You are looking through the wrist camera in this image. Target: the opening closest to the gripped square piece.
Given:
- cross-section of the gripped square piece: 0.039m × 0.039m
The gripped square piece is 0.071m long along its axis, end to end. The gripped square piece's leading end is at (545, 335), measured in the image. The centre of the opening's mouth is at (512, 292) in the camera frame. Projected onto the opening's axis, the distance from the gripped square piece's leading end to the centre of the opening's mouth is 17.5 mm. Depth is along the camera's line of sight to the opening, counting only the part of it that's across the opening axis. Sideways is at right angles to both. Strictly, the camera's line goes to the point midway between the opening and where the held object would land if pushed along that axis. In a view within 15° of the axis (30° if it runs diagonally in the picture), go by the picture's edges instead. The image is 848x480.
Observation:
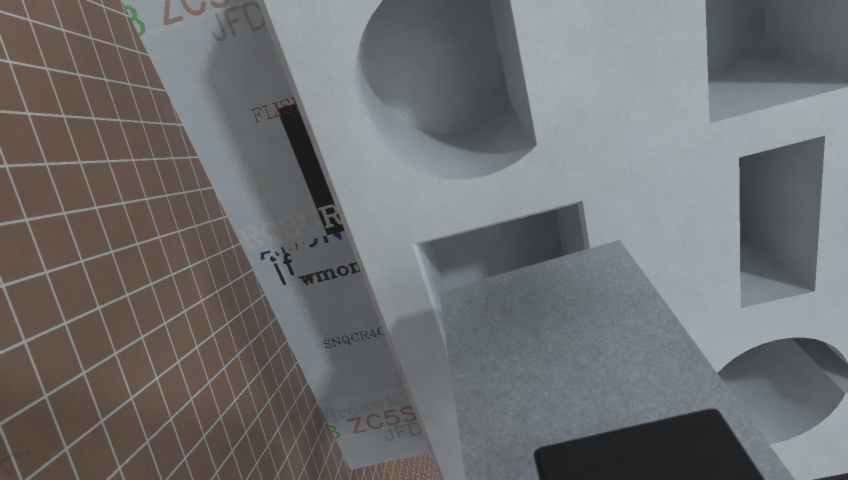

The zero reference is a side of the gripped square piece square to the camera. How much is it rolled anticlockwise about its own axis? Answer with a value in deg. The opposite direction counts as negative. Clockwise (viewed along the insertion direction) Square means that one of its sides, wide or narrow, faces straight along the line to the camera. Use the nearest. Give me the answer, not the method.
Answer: -5
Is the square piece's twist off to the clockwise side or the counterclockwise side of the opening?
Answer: counterclockwise
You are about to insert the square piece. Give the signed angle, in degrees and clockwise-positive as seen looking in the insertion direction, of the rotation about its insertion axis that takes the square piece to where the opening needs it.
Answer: +2°
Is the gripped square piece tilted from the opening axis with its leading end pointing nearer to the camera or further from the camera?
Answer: Nearer
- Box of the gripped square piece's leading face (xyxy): [439, 239, 640, 414]
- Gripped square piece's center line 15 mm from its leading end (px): (563, 381)
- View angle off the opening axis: 35°
